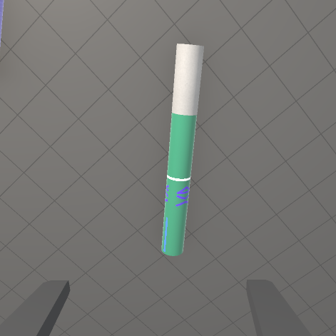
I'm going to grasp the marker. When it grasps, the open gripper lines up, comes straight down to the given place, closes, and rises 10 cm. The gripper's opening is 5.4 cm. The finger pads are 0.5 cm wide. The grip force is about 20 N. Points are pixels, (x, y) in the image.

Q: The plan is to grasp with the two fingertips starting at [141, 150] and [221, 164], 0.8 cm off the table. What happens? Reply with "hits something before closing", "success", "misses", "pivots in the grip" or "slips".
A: success
